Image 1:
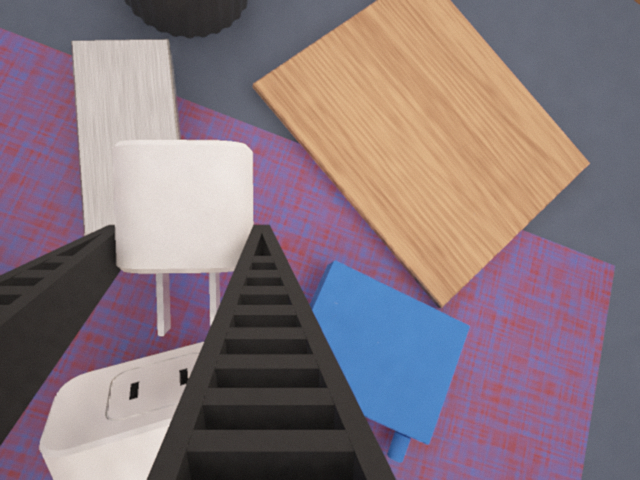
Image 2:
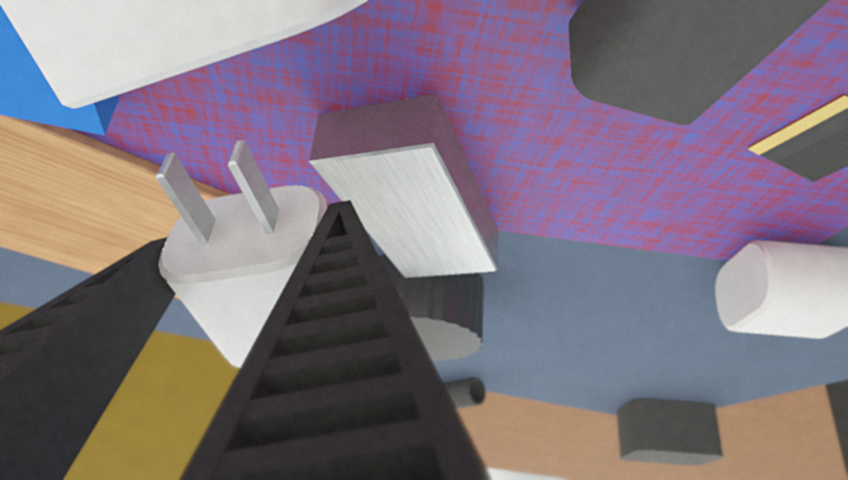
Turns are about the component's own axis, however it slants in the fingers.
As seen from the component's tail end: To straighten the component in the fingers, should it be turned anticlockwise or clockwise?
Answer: clockwise
